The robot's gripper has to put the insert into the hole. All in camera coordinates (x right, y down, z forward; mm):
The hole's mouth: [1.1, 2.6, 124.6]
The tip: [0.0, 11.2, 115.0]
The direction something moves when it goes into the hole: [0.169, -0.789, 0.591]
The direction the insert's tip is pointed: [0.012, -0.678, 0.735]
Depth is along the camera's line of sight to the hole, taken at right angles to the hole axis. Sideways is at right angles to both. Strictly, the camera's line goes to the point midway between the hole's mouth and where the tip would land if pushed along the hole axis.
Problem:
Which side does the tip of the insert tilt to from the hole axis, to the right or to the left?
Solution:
left
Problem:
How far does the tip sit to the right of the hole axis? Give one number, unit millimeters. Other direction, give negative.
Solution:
0.8
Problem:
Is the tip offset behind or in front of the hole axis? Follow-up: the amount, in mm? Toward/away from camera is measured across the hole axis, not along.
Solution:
in front, 2.6 mm
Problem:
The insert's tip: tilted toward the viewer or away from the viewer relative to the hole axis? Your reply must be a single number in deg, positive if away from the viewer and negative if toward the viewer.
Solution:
12
